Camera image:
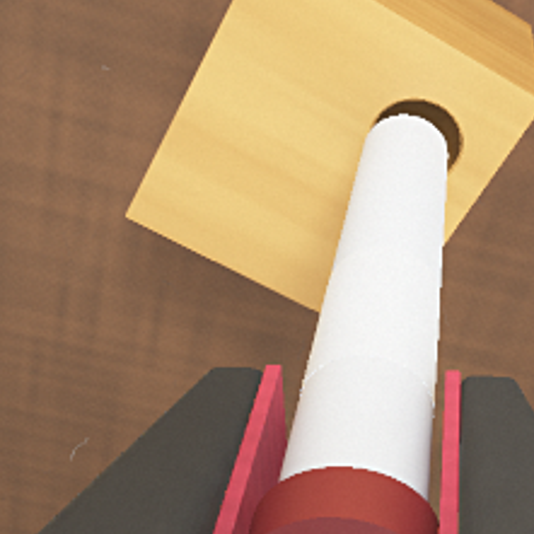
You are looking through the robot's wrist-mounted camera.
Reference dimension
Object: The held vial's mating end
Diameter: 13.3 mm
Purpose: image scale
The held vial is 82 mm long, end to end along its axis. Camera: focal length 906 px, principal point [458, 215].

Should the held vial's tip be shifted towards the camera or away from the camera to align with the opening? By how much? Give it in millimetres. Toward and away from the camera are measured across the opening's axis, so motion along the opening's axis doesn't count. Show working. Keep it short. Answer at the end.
Tip at [405, 151], opening at [415, 143]
Gap along the axis ≈ 1.5 mm
Pushed straight in, it lands at [406, 147]
Its miss has a component of 6.0 px away from the camera
Scale that way ≈ 5.74 px/mm
Offset = 6.0 / 5.74 = 1.0 mm
So: 1.0 mm towards
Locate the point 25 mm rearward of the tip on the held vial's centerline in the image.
[393, 230]
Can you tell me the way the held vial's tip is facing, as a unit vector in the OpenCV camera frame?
[0.01, -0.48, 0.88]
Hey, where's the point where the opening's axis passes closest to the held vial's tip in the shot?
[415, 147]
